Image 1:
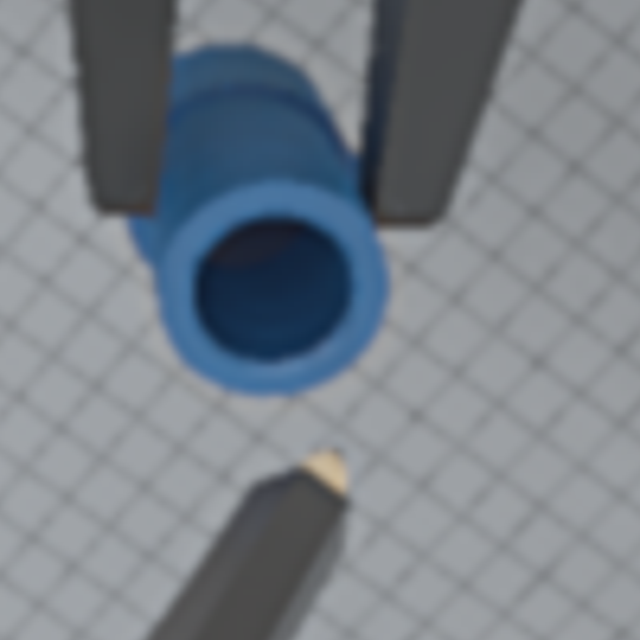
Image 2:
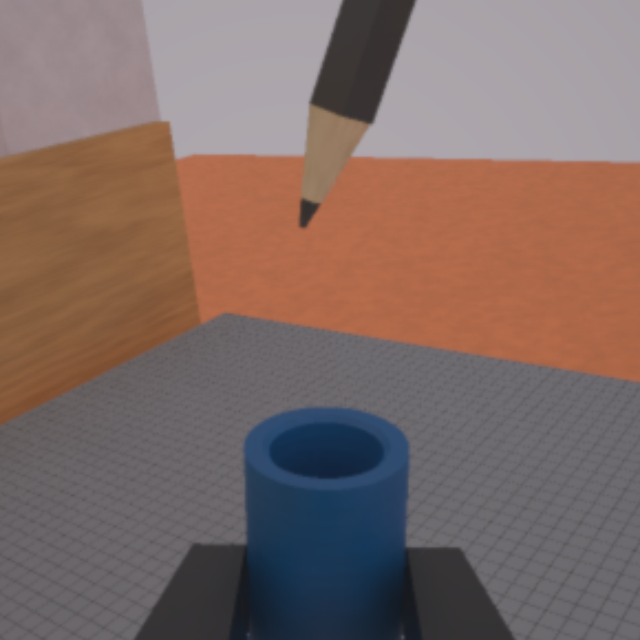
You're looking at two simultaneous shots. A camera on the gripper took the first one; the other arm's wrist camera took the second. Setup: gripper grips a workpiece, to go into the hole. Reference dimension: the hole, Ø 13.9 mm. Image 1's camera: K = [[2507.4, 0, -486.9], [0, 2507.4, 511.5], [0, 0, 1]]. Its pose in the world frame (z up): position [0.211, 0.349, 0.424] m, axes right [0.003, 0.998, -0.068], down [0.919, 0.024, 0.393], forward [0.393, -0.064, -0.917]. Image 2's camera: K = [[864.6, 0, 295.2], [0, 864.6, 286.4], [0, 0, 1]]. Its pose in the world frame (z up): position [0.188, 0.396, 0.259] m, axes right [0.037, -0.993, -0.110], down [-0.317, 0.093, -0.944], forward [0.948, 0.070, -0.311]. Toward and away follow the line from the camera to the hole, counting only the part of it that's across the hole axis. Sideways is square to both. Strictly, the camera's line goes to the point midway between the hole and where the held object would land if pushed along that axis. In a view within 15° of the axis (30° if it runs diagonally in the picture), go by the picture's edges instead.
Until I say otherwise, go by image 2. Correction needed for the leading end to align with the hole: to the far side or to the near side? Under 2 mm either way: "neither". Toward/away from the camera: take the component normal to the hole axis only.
Near side
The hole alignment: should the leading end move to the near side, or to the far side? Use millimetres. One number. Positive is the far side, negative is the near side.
-5.2
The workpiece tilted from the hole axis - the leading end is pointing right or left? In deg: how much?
18.3° left
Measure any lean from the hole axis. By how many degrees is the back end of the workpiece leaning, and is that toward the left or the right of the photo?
18.3°, toward the right.
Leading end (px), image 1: (336, 452)
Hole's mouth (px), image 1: (272, 292)
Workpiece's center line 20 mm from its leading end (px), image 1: (279, 545)
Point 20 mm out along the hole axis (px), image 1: (298, 366)
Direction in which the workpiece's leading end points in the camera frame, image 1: [0.47, -0.36, 0.80]
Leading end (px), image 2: (302, 227)
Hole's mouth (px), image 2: (326, 444)
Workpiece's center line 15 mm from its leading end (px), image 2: (344, 101)
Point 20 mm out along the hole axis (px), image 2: (327, 286)
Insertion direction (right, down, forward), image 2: [0.01, 0.95, 0.33]
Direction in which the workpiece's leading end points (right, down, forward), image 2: [-0.31, 0.90, 0.30]
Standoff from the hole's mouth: 25.5 mm
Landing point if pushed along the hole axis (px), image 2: (303, 423)
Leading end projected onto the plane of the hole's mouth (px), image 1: (300, 350)
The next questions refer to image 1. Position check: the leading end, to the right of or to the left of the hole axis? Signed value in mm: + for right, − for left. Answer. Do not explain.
0.6
